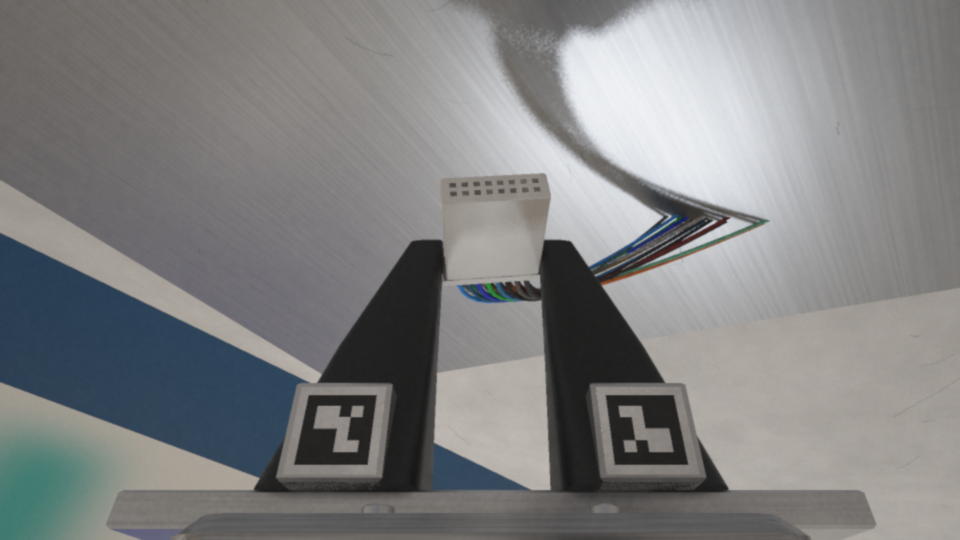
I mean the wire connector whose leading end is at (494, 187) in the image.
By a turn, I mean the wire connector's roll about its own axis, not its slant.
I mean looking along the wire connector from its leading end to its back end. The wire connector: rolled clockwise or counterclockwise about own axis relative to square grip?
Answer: counterclockwise

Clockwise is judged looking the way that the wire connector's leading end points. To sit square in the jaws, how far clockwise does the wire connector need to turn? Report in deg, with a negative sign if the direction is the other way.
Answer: -6

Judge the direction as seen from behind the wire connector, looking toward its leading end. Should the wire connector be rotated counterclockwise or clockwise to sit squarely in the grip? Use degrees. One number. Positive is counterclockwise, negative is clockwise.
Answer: +6
